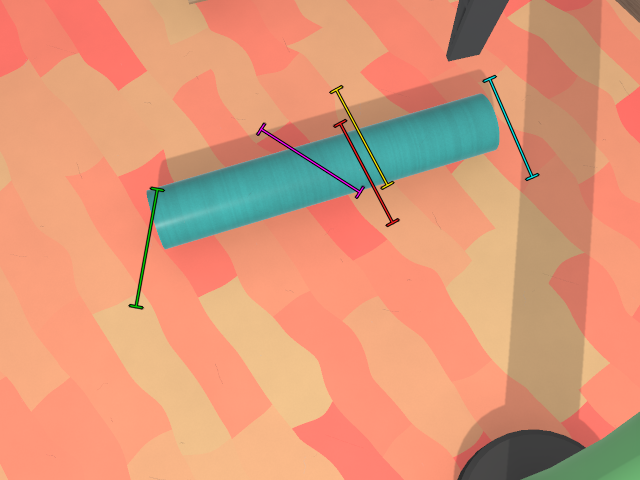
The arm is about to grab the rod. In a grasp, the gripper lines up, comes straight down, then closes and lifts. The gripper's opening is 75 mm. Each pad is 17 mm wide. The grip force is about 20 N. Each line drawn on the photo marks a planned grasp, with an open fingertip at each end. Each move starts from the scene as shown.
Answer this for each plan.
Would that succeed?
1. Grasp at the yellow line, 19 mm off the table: Yes.
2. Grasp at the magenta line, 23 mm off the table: No.
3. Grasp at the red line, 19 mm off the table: Yes.
